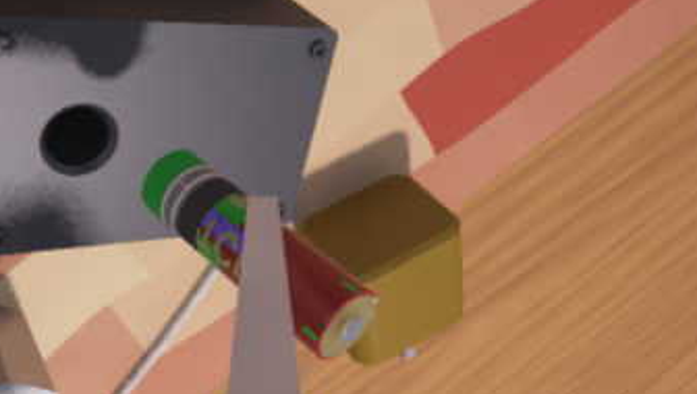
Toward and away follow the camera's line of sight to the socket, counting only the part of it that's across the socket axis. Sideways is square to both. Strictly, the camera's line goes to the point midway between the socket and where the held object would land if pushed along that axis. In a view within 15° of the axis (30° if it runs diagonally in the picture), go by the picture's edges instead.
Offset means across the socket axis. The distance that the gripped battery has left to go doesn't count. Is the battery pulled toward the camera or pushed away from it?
pulled

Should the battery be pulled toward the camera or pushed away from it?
pushed

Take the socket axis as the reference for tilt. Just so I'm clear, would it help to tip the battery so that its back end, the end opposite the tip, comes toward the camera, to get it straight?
Yes

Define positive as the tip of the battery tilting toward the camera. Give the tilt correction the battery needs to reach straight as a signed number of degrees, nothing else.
-10

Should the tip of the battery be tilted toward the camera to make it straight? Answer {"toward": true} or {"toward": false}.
{"toward": false}

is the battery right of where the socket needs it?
yes

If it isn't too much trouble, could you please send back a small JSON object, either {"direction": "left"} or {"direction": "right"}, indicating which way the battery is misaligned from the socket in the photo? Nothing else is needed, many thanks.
{"direction": "right"}

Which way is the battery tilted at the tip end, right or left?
Left

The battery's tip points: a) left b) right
a
